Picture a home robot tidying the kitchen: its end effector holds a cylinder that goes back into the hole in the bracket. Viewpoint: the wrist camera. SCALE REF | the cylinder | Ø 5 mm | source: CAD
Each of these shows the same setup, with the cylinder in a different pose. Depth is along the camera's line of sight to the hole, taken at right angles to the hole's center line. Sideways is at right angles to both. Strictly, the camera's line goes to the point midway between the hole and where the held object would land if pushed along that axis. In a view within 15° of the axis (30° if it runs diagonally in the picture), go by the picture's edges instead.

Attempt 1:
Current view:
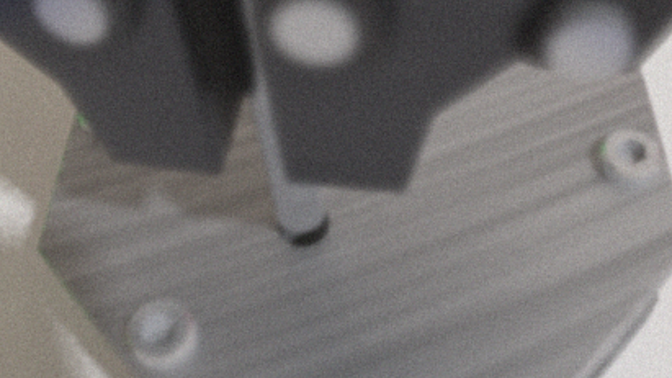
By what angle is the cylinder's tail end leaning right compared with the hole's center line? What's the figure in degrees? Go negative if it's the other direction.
0
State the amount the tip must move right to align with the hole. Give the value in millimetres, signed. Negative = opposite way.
0
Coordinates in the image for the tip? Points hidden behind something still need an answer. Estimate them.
(300, 211)

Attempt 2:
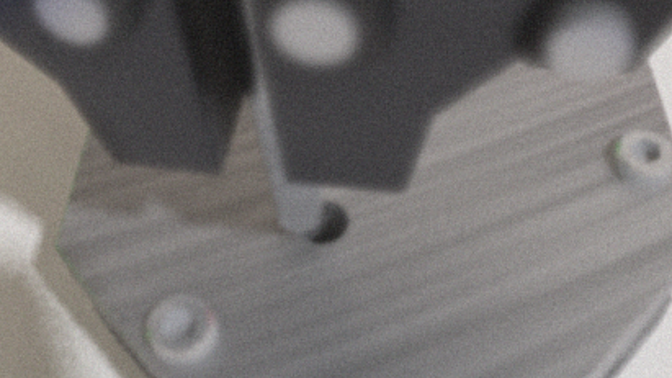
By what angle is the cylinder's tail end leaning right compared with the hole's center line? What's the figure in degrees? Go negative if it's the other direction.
-1
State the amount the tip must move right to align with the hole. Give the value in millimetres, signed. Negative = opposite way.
2
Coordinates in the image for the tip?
(300, 211)

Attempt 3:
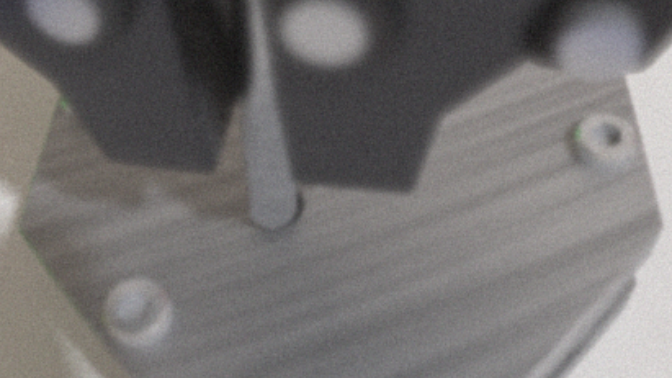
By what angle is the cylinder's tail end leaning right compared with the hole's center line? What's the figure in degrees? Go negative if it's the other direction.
6
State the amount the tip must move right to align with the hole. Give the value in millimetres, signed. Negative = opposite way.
1
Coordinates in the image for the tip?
(272, 207)

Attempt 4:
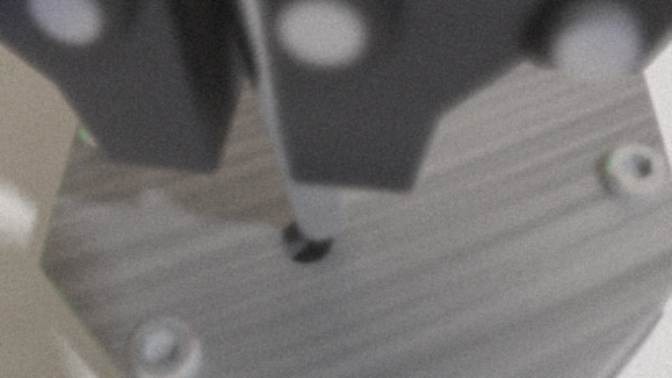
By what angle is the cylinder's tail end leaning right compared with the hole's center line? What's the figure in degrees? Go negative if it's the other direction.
-4
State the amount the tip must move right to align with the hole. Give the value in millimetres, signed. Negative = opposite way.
-2
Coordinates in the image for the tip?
(321, 219)

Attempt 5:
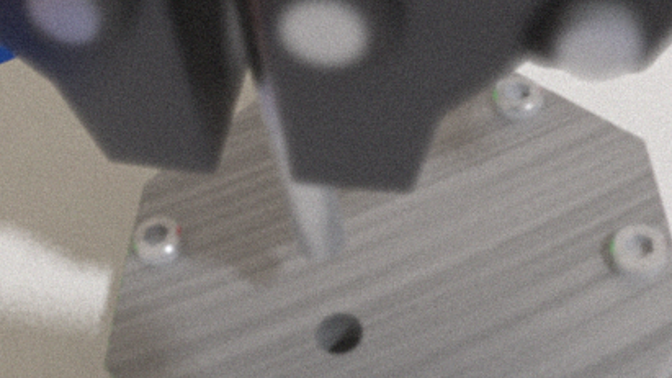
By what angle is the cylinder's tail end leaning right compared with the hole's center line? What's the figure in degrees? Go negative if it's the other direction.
4
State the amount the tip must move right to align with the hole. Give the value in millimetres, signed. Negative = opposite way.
-2
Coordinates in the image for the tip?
(322, 241)

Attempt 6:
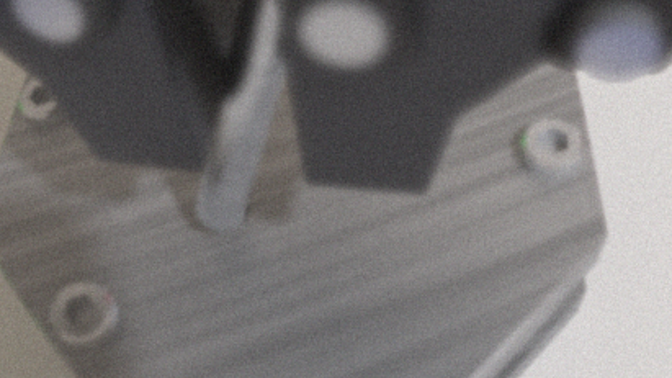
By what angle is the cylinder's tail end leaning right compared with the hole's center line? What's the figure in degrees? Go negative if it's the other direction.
19
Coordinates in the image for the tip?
(220, 210)

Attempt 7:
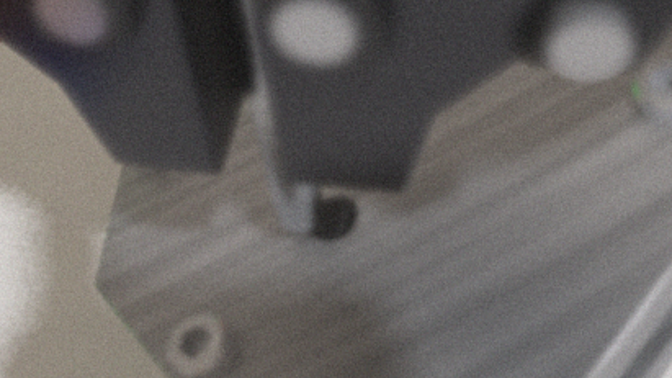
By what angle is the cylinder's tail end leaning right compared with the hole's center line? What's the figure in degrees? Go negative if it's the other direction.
13
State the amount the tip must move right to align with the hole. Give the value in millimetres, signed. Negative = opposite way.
2
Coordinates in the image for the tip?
(300, 211)

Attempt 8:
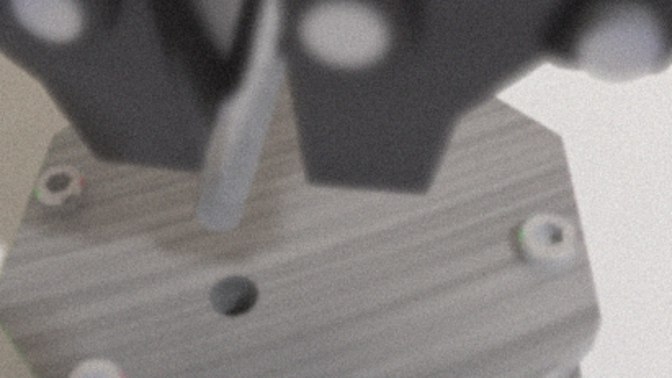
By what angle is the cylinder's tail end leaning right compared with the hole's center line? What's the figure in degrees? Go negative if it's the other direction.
16
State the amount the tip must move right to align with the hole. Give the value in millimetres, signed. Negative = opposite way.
-1
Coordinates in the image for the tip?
(217, 210)
